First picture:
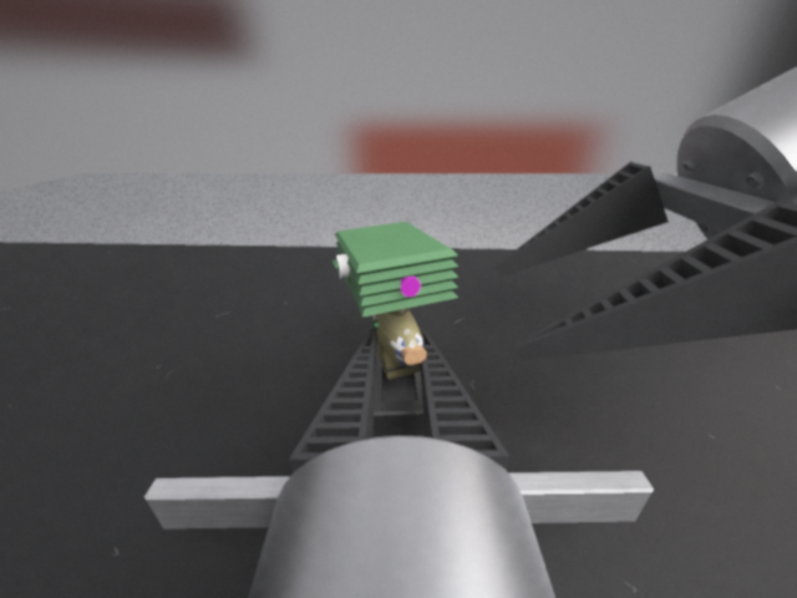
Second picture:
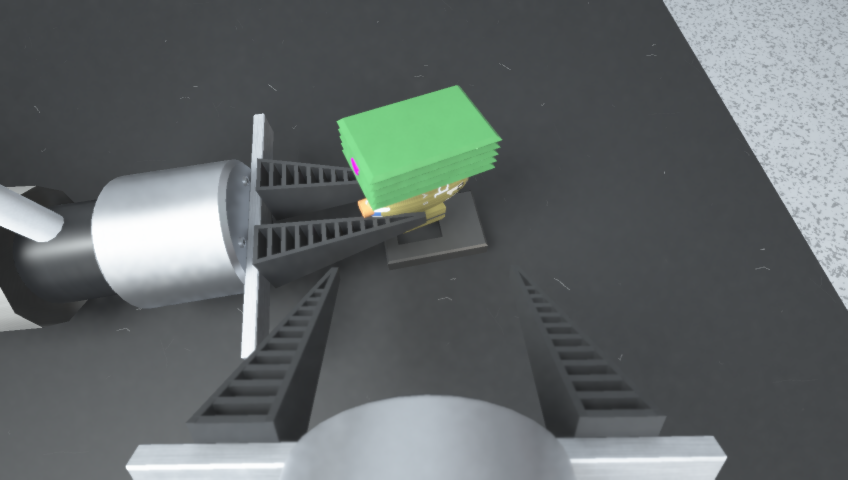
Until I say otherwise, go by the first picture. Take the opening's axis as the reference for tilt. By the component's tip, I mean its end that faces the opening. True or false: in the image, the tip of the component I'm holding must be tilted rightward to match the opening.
False
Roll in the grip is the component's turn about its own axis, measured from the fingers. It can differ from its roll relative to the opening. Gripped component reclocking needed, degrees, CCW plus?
-16.4°
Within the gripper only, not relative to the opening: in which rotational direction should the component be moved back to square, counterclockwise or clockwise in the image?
Clockwise
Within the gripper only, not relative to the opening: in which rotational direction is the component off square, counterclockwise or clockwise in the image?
Counterclockwise
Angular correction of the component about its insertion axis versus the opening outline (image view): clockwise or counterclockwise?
clockwise
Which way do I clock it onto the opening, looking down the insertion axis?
Clockwise
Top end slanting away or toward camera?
away
